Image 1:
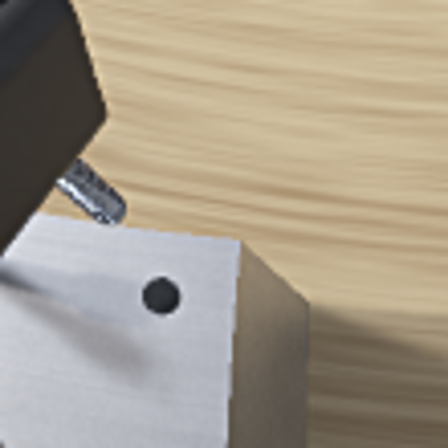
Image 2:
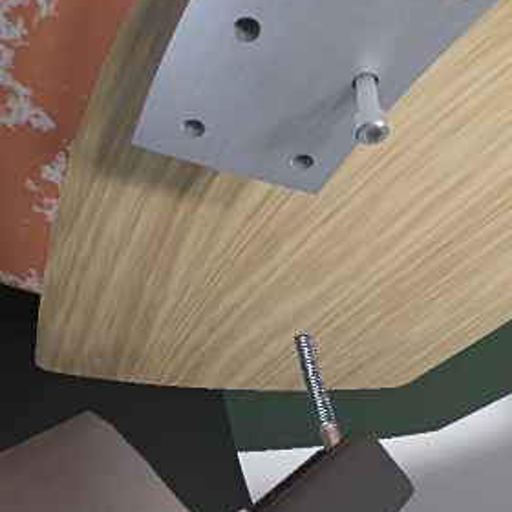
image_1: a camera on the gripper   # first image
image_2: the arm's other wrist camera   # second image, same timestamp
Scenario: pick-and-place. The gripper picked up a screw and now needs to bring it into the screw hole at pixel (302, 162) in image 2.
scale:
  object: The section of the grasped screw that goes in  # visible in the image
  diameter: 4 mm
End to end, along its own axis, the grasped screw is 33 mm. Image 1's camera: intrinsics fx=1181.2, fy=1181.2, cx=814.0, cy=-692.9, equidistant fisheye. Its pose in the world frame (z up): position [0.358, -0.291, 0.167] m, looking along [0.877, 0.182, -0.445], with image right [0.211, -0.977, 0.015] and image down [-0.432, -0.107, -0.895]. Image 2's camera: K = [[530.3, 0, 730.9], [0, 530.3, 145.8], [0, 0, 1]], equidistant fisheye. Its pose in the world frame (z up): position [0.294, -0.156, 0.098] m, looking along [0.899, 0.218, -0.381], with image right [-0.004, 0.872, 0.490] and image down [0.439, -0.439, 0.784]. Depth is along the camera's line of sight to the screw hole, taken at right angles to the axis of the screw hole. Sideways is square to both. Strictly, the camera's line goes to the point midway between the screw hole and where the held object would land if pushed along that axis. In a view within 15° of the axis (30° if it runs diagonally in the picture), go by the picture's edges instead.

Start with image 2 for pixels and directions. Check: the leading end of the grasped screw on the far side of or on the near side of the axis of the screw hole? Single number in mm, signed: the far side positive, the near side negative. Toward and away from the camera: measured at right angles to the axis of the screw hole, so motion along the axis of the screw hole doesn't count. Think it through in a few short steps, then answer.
Image 2: tip at (303, 336), screw hole at (302, 162)
Image 1: tip at (109, 209), screw hole at (161, 296)
Let g be the gap along the axis, d the offset away from image 2's camera, and s the offset to the right in image 2
s ≈ -5.3 mm
In image 2 it looks 31.4 mm out along the axis: 0.8 g + 0.6 d + 0.02 s = 31.4
In image 1 it looks -3.9 mm across the axis (down is positive): -0.86 d - 0.52 s = -3.9
Solving: g = 33.6 mm, d = 7.7 mm
Answer: 7.7
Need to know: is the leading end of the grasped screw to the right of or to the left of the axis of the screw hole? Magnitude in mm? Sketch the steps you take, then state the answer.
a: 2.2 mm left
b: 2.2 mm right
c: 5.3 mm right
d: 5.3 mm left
Tip at (303, 336), screw hole at (302, 162)
Gap along the axis ≈ 33.4 mm
Pushed straight in, it lands at (280, 186)
Its miss has a component of 23.1 px left
Scale that way ≈ 4.33 px/mm
Offset = 23.1 / 4.33 = 5.3 mm
Answer: d
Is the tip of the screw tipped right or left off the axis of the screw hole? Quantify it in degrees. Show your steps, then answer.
Tip at (303, 336)
20 mm back along its center line: (332, 441)
If it were straight, that would be at (332, 441)
The difference has a component of 0.0 px left
At about 5.16 px/mm, that's 0.0 / 5.16 = 0.0 mm
Its tail end leans asin(0.0 / 20) = 0° that way
Answer: 0°
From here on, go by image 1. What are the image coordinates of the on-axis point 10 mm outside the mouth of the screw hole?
(125, 269)
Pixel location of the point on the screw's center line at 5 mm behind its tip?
(86, 189)
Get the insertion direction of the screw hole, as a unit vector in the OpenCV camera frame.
[-0.01, 0.90, 0.45]
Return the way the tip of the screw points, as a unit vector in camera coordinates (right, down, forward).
[-0.01, 0.90, 0.45]
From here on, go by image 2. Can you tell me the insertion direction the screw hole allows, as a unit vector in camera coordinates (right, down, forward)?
[-0.49, -0.78, 0.38]
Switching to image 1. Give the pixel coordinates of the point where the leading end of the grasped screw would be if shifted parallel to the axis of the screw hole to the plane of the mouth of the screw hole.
(234, 311)
